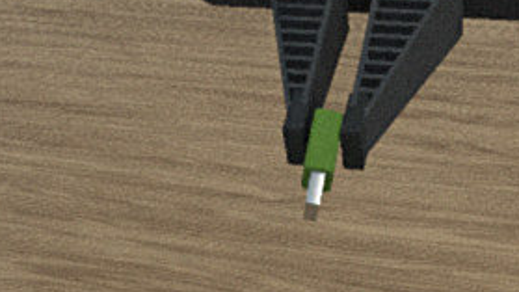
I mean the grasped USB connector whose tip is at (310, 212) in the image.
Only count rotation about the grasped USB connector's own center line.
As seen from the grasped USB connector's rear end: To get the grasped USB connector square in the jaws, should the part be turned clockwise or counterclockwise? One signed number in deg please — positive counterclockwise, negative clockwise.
-13
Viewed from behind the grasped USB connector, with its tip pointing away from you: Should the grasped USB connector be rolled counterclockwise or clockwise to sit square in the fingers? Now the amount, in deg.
clockwise, 13°
